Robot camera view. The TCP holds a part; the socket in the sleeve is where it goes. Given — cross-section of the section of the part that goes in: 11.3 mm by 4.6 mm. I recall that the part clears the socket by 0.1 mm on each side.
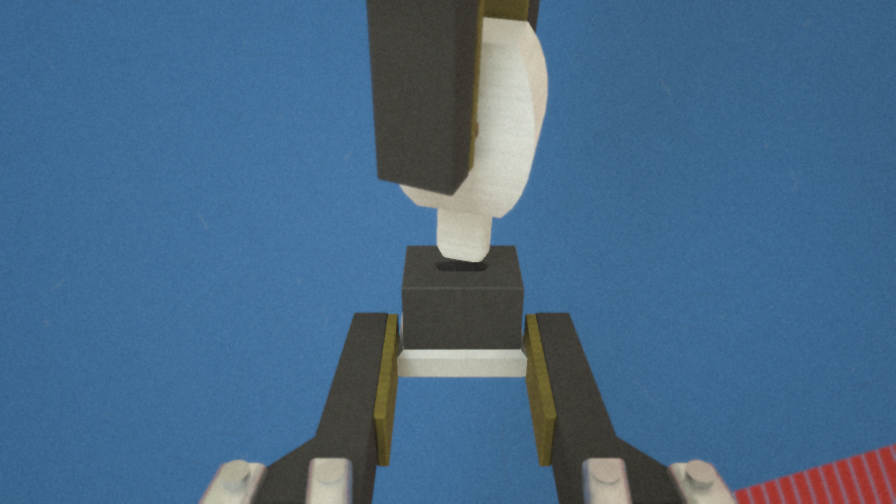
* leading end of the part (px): (462, 255)
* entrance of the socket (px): (462, 265)
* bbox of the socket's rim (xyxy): [436, 259, 487, 270]
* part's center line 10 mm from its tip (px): (464, 215)
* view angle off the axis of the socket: 60°
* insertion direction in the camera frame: [0.00, 0.88, 0.48]
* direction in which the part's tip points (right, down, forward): [-0.03, 0.81, 0.59]
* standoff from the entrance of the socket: 5.2 mm
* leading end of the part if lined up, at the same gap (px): (462, 244)
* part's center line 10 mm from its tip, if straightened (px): (462, 212)
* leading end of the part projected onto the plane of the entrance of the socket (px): (462, 275)

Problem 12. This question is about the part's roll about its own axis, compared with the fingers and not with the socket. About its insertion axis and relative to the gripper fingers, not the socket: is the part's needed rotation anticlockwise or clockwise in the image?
clockwise

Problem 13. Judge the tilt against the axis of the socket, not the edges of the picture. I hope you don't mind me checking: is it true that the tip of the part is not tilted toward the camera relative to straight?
Yes

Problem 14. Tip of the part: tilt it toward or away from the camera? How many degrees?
Toward, 7°

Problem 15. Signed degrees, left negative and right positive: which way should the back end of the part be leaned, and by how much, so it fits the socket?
-2°

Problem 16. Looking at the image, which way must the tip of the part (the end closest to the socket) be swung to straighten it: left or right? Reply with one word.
right

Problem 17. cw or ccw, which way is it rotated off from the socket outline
cw

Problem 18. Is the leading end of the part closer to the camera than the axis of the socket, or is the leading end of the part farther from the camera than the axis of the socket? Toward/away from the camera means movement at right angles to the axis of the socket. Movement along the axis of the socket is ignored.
closer

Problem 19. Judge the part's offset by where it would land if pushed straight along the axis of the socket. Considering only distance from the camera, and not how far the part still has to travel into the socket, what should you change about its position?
Move it farther from the camera
